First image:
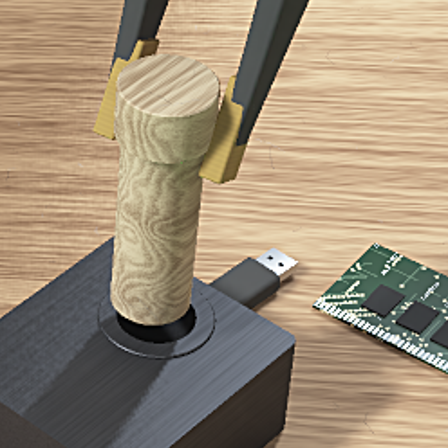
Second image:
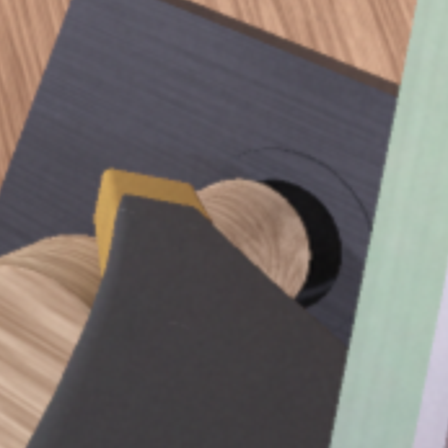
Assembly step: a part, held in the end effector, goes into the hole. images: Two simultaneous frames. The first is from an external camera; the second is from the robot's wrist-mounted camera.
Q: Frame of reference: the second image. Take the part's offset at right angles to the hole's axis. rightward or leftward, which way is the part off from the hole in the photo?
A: leftward

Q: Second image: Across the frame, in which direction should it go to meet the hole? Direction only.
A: right

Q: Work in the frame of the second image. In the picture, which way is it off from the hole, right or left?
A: left

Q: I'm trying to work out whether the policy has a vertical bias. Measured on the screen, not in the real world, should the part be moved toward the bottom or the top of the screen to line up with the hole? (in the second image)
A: Bottom

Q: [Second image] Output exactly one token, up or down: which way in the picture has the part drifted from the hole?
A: up

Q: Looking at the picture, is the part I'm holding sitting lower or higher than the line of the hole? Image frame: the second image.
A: higher
